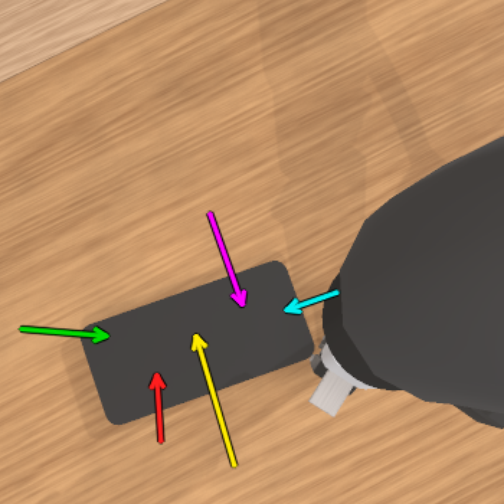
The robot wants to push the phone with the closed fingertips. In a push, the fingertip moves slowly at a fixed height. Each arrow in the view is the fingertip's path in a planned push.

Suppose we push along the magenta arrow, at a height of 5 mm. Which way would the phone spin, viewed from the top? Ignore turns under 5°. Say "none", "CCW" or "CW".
CW
